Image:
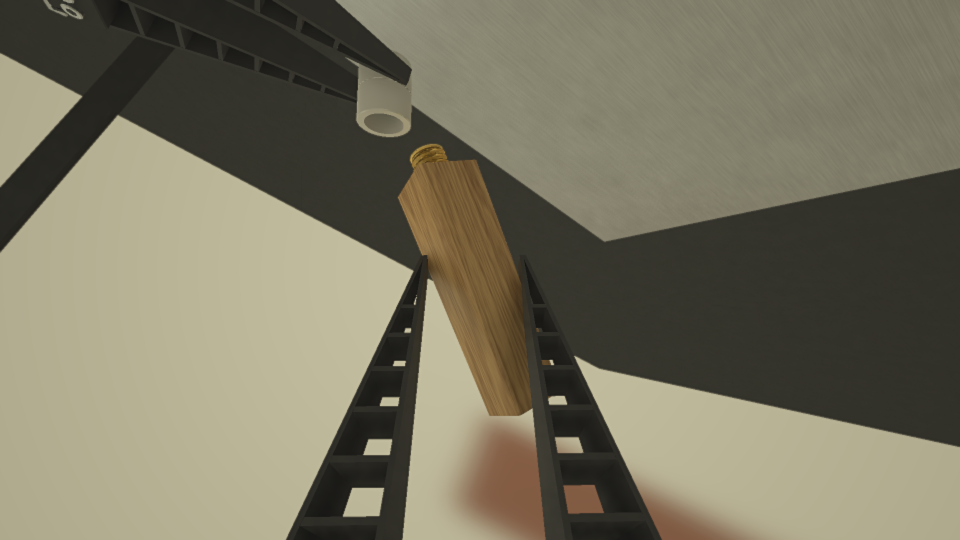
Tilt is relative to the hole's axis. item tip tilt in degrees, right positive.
-20
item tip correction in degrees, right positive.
20
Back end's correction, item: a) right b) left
b
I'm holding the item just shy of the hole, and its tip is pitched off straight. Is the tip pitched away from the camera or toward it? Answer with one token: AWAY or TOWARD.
AWAY
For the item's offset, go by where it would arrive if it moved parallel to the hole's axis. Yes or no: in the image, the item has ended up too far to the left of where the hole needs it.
No
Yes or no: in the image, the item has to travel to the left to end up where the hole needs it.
Yes
